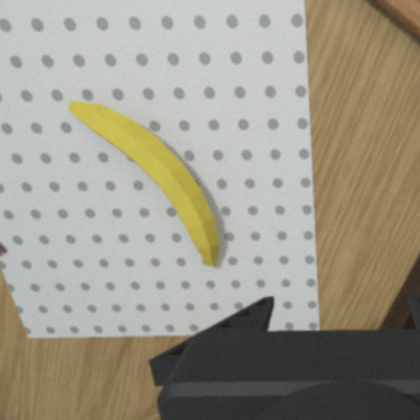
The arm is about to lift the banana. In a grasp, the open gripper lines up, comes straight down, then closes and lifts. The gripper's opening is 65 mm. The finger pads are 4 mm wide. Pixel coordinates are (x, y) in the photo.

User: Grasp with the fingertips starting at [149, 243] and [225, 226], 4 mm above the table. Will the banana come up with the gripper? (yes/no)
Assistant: yes
